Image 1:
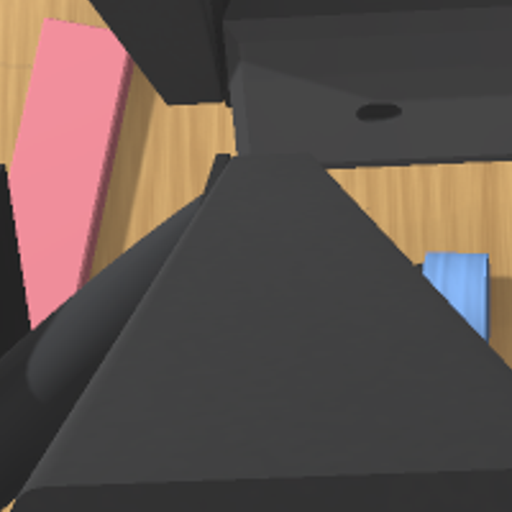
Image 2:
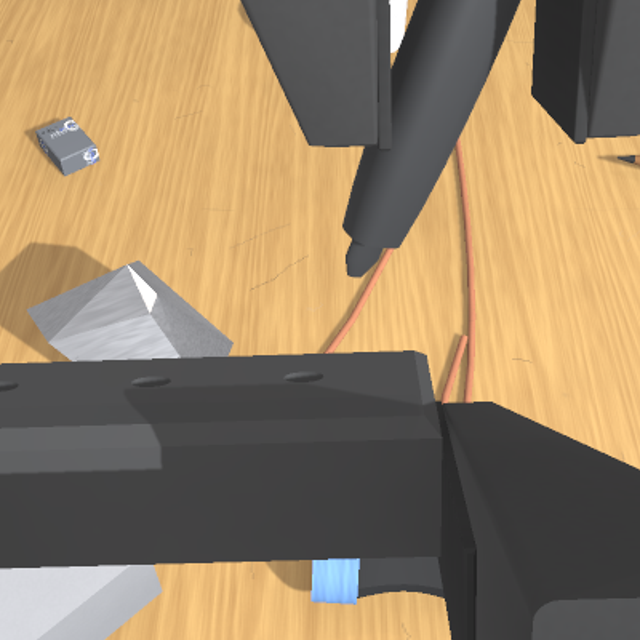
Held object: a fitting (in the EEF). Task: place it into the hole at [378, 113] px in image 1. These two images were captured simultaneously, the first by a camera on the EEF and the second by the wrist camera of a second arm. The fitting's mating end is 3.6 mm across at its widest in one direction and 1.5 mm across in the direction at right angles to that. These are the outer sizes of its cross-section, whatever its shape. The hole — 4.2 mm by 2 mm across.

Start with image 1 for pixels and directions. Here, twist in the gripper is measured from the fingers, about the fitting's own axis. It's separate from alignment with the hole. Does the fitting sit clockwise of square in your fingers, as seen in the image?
No
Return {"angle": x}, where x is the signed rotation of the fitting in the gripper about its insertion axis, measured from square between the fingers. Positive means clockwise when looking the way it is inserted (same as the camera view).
{"angle": -25}
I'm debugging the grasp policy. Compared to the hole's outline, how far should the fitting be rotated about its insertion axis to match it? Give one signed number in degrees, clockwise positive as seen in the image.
26°
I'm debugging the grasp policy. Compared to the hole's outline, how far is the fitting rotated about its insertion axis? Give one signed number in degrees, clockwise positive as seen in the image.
-26°
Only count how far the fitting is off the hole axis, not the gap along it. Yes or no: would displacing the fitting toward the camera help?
No
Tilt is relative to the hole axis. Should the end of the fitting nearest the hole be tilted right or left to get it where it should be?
left
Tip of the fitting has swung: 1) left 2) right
2
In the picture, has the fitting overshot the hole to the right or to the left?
It has overshot to the left.
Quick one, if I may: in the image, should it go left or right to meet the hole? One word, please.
right
